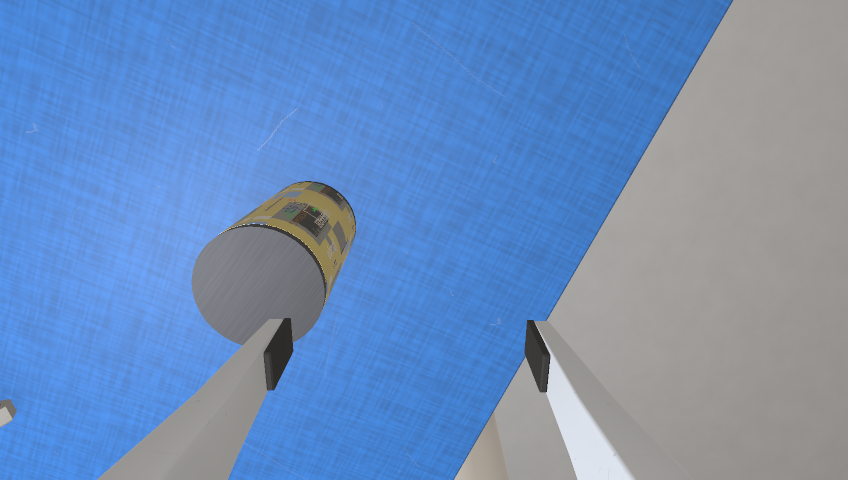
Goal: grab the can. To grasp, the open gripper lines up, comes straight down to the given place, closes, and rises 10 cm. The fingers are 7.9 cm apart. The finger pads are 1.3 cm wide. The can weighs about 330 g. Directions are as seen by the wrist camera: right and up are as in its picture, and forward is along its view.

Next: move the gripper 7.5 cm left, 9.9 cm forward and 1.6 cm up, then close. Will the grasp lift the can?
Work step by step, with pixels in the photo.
Open fingertips: (205, 268) and (350, 269)
Their height above the table: 9.8 cm
Way in: clear.
The fingers overlap it by 2.4 cm from their tips.
Width at the pads: 6.5 cm
Once gripped, the pads press on it head-on.
Weight: about 330 g
Center of mass: (290, 251), 0.3 cm horizontally from the middle of where it's gripped
The pads can hold that.
Answer: Yes

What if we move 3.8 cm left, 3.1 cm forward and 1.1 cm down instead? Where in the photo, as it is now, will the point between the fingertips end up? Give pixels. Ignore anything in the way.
(317, 347)

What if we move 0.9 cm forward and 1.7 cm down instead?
(409, 377)
